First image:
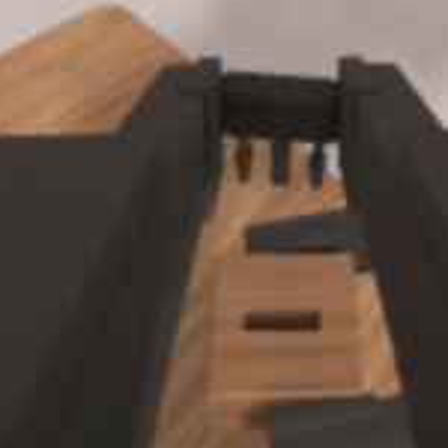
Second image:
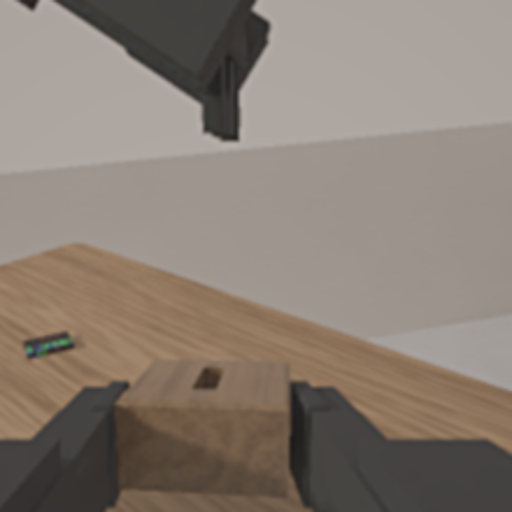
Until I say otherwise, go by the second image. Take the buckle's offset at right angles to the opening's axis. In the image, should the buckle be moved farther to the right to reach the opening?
No

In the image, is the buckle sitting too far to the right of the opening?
Yes

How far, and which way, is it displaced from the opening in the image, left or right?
4 mm right
